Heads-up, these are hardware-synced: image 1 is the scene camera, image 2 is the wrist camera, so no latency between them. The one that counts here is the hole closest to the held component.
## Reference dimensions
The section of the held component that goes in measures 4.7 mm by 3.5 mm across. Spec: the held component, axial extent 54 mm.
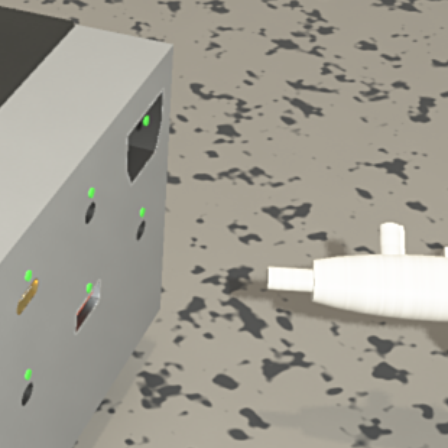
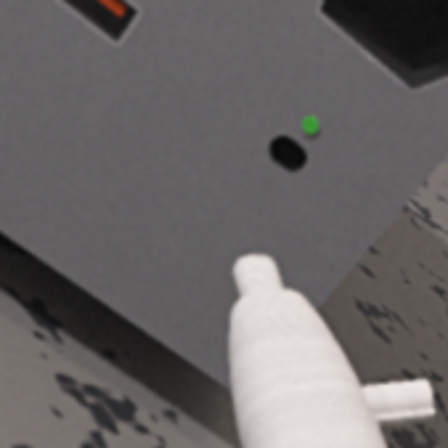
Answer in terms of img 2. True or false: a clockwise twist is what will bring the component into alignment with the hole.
True
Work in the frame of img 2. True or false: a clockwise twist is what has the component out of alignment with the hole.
False
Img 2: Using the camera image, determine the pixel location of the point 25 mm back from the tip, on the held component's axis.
(302, 416)
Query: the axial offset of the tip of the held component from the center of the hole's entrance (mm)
27.3 mm
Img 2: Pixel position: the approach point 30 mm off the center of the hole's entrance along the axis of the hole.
(266, 240)
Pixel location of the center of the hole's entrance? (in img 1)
(140, 230)
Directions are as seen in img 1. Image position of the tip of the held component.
(267, 277)
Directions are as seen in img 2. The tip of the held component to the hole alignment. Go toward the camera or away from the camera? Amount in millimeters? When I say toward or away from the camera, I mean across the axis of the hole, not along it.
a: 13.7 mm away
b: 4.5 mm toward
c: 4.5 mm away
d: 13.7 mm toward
b
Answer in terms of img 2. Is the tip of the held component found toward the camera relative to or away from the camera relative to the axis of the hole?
away
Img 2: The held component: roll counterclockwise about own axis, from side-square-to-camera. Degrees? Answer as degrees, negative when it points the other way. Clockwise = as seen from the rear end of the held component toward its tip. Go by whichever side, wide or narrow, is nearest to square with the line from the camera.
-15
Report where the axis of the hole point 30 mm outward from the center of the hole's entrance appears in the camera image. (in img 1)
(280, 267)
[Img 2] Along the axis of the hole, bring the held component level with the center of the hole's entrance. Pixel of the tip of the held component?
(275, 186)
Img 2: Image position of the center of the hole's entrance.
(287, 153)
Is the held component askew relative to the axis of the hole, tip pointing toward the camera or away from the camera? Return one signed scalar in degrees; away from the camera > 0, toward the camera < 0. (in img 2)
-9
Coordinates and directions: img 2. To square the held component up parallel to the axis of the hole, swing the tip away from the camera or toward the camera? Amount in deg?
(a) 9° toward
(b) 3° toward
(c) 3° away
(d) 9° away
d
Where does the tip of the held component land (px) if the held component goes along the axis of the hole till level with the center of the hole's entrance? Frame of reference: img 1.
(142, 244)
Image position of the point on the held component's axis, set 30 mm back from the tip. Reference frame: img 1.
(419, 287)
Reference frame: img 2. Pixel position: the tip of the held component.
(254, 268)
